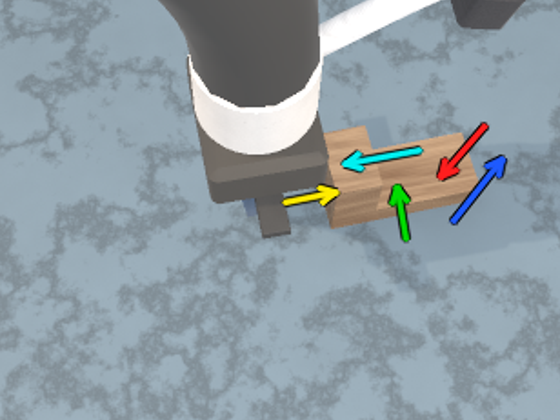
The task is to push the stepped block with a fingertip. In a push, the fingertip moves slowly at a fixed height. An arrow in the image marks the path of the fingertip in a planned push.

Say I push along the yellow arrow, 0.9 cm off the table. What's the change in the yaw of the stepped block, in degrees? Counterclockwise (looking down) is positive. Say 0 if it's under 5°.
0
